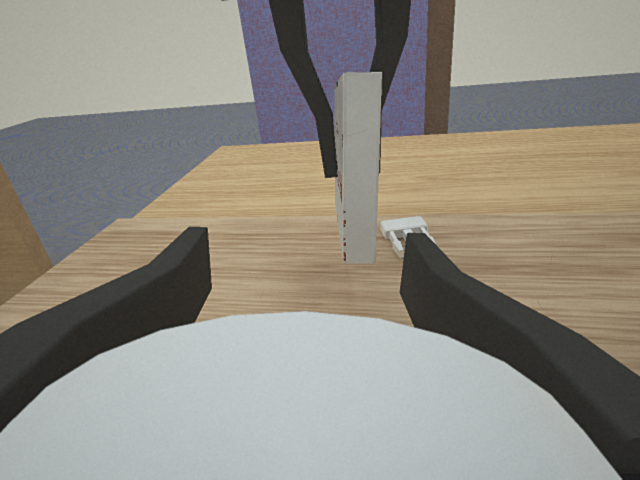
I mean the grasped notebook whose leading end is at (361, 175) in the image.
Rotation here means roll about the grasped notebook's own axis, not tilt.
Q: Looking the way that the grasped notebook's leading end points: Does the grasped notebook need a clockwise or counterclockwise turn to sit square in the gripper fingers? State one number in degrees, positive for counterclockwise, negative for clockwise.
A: -4.6
